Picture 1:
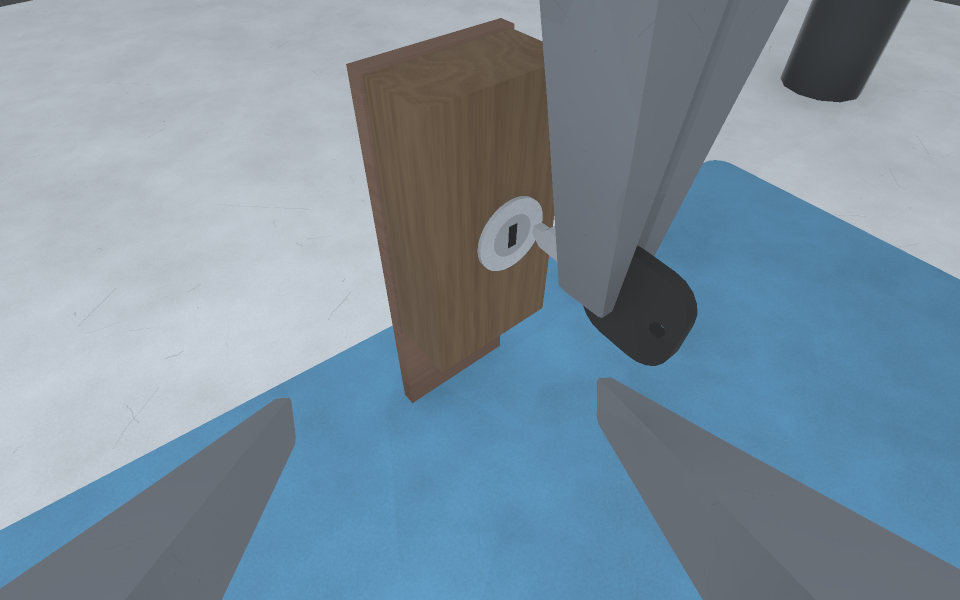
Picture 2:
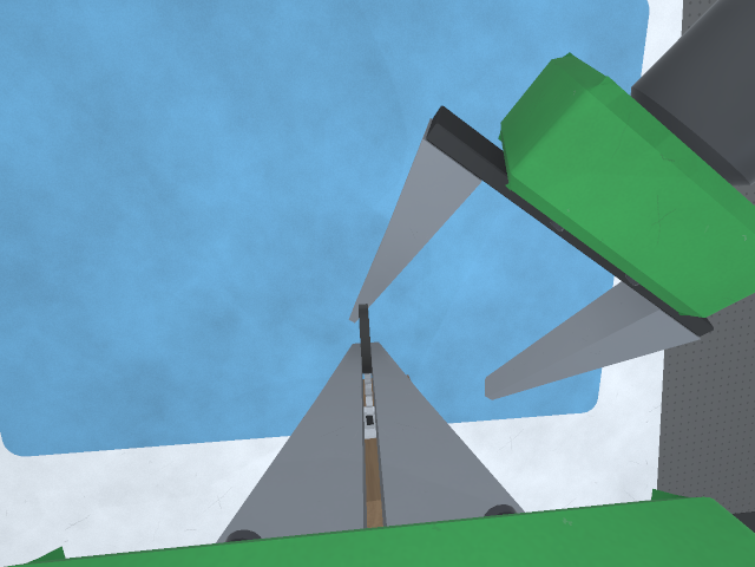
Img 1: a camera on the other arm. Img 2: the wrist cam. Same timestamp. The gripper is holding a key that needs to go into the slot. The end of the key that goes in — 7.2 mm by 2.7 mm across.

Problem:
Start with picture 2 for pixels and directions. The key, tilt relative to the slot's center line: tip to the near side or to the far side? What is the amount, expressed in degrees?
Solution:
near side, 4°
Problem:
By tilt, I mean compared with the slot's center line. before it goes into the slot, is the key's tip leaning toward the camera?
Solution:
yes
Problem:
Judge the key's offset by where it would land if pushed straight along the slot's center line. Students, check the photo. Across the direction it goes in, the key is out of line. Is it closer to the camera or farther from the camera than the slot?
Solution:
Closer
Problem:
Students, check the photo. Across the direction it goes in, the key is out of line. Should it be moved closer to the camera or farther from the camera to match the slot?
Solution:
Farther
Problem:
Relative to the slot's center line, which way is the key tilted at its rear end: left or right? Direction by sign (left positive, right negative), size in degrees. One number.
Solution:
0
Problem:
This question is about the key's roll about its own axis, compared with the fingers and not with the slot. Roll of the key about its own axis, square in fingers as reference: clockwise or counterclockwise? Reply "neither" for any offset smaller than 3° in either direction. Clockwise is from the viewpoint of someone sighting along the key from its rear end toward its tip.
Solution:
neither
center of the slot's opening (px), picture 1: [512, 235]
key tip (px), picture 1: [536, 227]
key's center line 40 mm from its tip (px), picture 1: [663, 327]
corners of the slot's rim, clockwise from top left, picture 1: [508, 227], [517, 222], [515, 244], [507, 248]
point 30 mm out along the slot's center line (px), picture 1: [595, 297]
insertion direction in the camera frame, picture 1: [-0.64, -0.56, 0.53]
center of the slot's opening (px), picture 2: [369, 420]
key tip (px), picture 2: [369, 412]
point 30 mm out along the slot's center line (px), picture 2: [366, 355]
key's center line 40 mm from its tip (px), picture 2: [364, 317]
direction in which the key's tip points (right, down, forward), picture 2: [0.05, 0.99, 0.13]
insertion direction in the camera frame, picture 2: [0.04, 0.98, 0.20]
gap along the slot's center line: 0.0084 m
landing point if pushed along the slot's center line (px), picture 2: [370, 430]
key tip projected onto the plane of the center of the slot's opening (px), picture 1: [514, 211]
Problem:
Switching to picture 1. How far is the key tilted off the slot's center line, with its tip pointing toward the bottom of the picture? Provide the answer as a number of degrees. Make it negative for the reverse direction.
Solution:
-3
